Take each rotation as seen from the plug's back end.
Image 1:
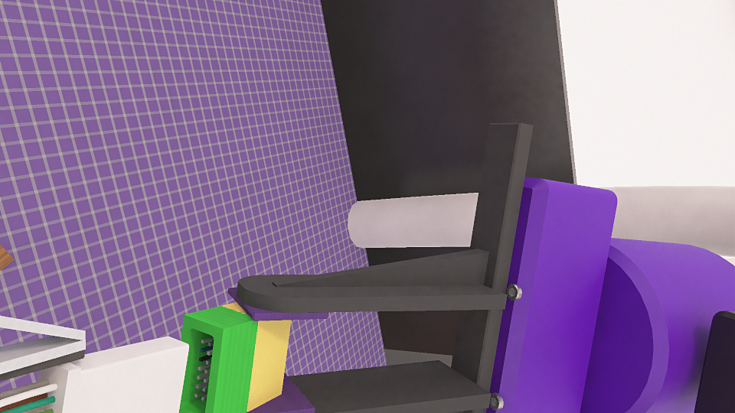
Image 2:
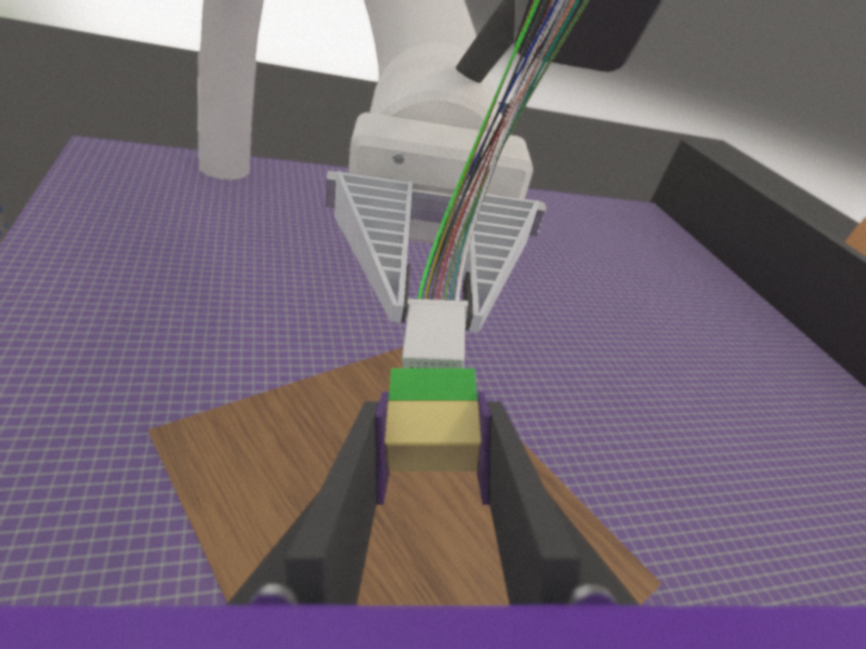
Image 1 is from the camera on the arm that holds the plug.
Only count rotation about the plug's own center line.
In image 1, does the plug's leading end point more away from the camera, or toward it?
away
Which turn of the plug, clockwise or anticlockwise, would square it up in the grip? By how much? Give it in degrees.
anticlockwise, 9.0 deg
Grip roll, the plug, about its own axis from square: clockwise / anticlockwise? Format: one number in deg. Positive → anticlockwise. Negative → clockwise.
-9.0
